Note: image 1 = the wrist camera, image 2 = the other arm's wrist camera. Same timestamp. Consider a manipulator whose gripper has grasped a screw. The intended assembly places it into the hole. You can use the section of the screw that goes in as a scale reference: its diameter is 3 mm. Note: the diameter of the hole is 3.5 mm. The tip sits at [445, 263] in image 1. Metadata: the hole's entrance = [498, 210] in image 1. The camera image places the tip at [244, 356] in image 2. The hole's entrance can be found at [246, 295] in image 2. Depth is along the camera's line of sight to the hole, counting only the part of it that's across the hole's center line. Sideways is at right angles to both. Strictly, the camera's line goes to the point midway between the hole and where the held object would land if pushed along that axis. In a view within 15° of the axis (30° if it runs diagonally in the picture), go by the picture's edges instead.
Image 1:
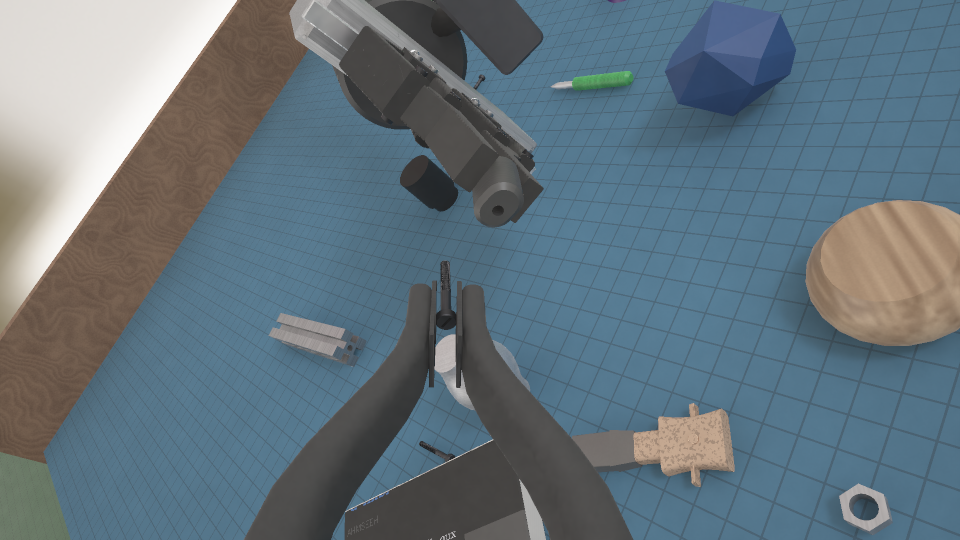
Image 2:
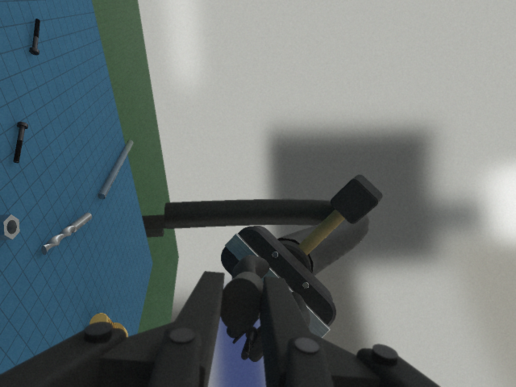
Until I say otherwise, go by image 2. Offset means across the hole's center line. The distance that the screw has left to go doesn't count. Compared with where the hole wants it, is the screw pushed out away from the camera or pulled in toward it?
Pushed out
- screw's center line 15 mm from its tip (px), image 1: [445, 294]
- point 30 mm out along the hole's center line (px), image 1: [506, 270]
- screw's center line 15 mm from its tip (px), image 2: [249, 341]
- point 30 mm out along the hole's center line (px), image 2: [254, 282]
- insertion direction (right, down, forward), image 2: [-0.09, -0.14, -0.99]
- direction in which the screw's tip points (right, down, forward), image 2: [-0.08, -0.13, -0.99]
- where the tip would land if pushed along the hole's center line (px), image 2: [243, 359]
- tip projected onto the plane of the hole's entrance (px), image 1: [445, 257]
